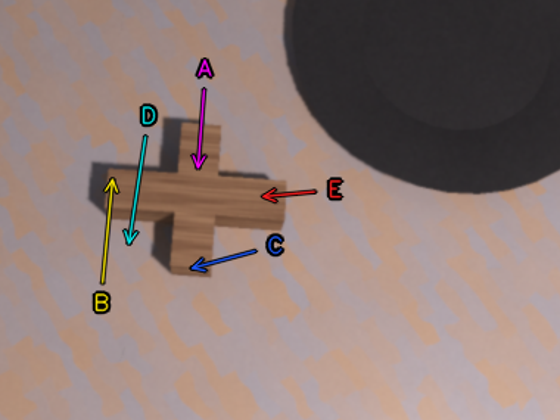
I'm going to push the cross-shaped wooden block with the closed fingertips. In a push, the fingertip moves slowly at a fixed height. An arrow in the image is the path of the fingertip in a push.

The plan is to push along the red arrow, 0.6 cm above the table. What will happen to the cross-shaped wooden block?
It slides along with almost no turn.

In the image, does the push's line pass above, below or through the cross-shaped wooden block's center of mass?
Through it

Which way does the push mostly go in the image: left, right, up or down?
left
